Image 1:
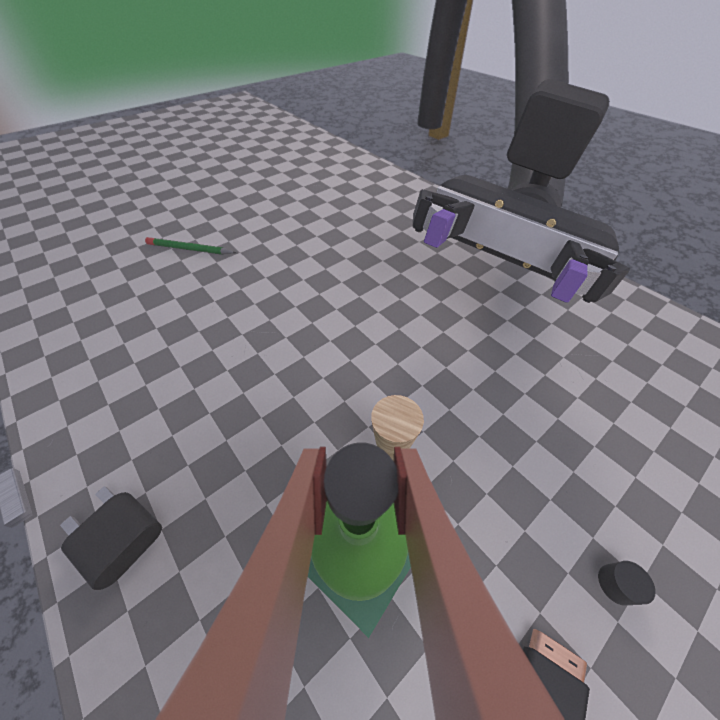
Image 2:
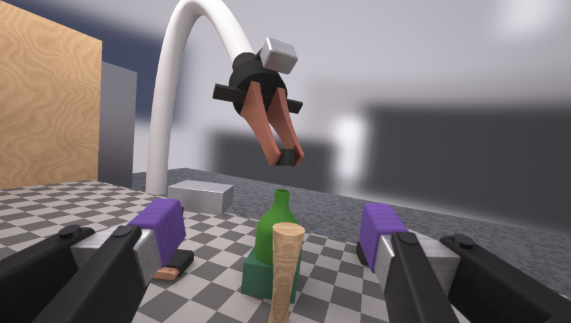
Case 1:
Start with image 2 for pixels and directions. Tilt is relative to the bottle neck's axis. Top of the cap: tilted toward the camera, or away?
Away

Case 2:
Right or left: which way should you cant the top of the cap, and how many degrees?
Right, 7 degrees

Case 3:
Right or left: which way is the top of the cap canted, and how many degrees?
Left, 7 degrees

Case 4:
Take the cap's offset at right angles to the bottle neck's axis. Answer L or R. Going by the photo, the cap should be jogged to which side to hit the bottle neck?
L

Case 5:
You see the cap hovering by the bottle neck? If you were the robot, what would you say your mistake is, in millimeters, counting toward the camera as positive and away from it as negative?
+1.1 mm

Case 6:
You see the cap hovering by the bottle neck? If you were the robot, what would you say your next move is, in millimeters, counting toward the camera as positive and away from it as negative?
-1.1 mm

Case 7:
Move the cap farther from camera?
Yes
